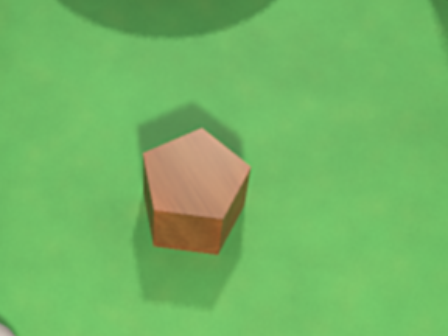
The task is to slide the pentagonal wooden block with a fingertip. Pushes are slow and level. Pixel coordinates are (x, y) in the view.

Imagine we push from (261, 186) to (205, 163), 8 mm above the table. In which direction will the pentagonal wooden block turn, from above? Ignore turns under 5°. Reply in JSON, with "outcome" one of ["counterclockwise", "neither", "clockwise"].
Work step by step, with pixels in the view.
In the view, it goes mostly left.
The center of mass is at (193, 194). Projected to the push's height, it's at (192, 204).
The push's line passes above the center of mass.
Pushing left, above the center of mass, turns it counterclockwise.
Answer: {"outcome": "counterclockwise"}
